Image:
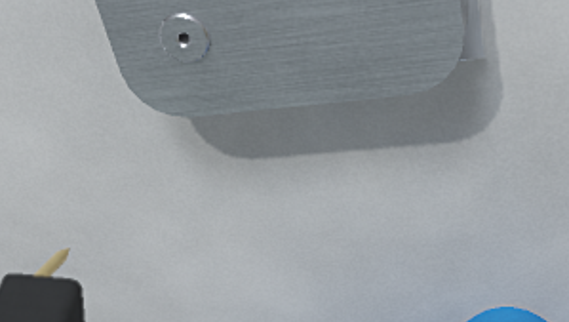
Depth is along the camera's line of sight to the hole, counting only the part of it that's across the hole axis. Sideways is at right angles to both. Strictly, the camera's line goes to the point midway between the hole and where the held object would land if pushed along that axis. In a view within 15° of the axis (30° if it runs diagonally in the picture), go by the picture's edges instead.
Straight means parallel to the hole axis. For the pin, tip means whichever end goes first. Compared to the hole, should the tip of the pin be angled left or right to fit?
Left.
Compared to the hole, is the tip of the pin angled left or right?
Right.
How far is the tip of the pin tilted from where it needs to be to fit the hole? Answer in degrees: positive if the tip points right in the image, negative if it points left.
+9°
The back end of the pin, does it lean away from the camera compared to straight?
No
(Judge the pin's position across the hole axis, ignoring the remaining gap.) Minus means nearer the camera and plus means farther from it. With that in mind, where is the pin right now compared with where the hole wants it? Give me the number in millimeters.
-0.8 mm
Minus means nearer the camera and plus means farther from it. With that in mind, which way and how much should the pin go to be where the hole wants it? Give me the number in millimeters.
+0.8 mm
